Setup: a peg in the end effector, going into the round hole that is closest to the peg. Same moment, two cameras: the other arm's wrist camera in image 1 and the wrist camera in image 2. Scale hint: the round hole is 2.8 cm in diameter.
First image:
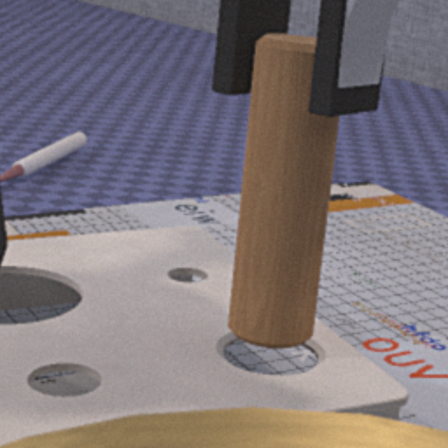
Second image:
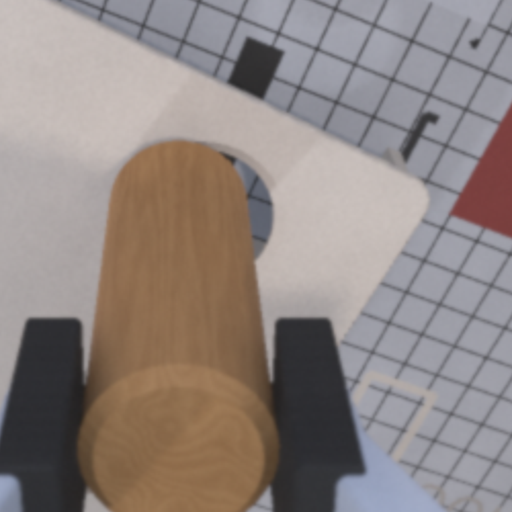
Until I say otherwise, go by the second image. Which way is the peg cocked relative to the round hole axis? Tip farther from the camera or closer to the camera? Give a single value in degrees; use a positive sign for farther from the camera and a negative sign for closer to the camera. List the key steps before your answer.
If it were straight, the peg would be seen about 24° from end-on
It's seen about 21° from end-on
Its back end leans 24 - 21 = 3° closer to the camera, so its tip points farther from the camera
Answer: 3
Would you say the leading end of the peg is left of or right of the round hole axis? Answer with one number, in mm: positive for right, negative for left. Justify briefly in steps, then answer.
Tip at (178, 203), round hole at (200, 222)
Gap along the axis ≈ 2.1 mm
Pushed straight in, it lands at (178, 198)
Its miss has a component of 21.0 px left
Scale that way ≈ 5.36 px/mm
Offset = 21.0 / 5.36 = 3.9 mm
Answer: -3.9
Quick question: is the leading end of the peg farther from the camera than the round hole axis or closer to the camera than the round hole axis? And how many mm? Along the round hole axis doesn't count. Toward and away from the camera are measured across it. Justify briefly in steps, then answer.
The second image: tip at (178, 203), round hole at (200, 222)
The first image: tip at (269, 334), round hole at (271, 350)
Let g be the gap along the axis, d the offset away from the second image's camera, and s the offset to the right in the second image
s ≈ -3.9 mm
In the second image it looks -3.7 mm out along the axis: 0.43 g + 0.9 d + 0.02 s = -3.7
In the first image it looks 4.5 mm out along the axis: 0.91 g - 0.36 d - 0.22 s = 4.5
Solving: g = 2.0 mm, d = -5.0 mm
Answer: Closer, 5.0 mm
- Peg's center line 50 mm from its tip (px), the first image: (288, 169)
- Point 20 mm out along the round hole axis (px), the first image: (276, 286)
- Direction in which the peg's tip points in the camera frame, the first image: [-0.10, 0.97, 0.24]
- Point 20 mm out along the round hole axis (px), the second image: (203, 271)
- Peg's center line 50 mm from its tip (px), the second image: (178, 326)
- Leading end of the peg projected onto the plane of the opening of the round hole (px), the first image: (269, 341)
